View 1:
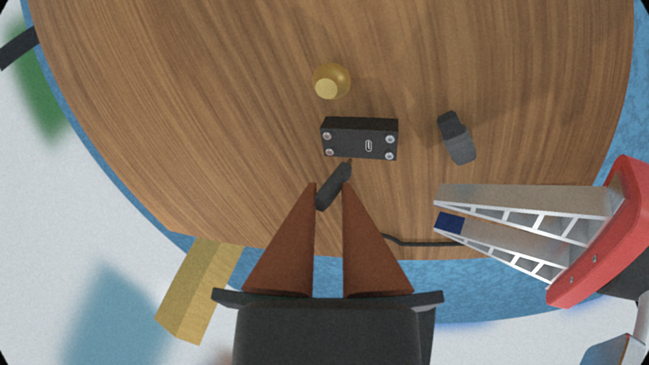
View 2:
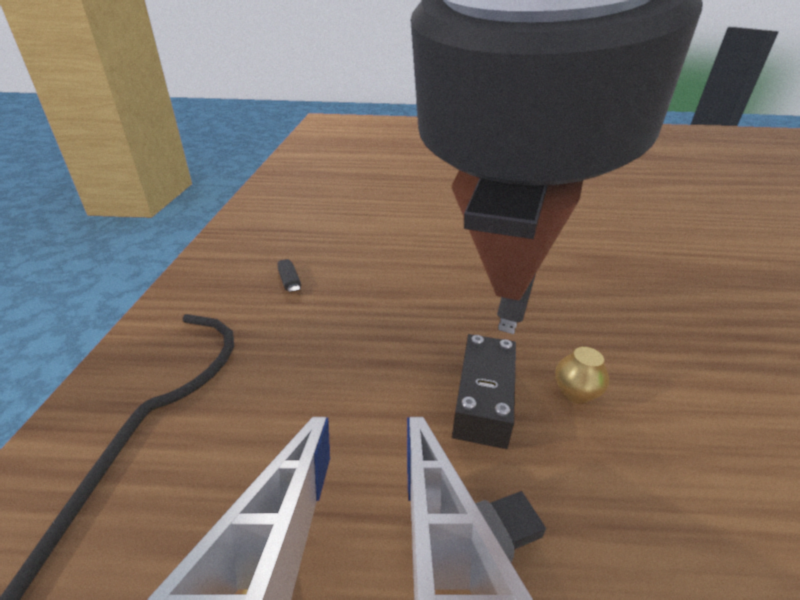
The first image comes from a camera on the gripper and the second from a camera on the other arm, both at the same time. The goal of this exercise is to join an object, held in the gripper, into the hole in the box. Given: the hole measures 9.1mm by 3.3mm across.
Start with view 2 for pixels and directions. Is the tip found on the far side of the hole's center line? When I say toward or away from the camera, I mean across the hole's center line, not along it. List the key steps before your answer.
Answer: View 2: tip at (506, 331), hole at (486, 383)
View 1: tip at (350, 163), hole at (368, 145)
Let g be the gap along the axis, d the offset away from view 2's camera, and s the offset to the right in view 2
s ≈ 4.1 mm
In view 2 it looks 24.8 mm out along the axis: 0.72 g + 0.7 d - 0.01 s = 24.8
In view 1 it looks -9.2 mm across the axis (right is positive): -1.0 d - 0.1 s = -9.2
Solving: g = 26.0 mm, d = 8.8 mm
Answer: yes
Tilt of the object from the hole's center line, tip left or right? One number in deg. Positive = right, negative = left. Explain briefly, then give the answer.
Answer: Tip at (506, 331)
10 mm back along its center line: (511, 311)
If it were straight, that would be at (509, 313)
The difference has a component of 1.3 px right
At about 2.31 px/mm, that's 1.3 / 2.31 = 0.6 mm
Its tail end leans asin(0.6 / 10) = 3° that way, so its tip points left
Answer: -3
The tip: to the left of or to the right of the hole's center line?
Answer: right
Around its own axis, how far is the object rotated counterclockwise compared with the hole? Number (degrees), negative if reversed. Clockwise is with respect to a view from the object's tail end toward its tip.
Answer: -8
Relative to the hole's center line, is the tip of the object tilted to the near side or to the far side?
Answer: near side
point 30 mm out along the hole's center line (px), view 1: (363, 173)
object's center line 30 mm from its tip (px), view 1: (327, 193)
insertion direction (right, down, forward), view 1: [0.26, -0.70, 0.66]
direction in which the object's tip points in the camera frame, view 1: [0.49, -0.61, 0.62]
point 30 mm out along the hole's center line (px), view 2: (495, 334)
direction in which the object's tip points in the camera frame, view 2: [-0.15, 0.92, 0.37]
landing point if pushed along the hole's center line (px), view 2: (497, 372)
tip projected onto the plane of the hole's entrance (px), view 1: (356, 139)
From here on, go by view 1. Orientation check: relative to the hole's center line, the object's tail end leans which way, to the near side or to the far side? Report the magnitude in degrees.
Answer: near side, 1°
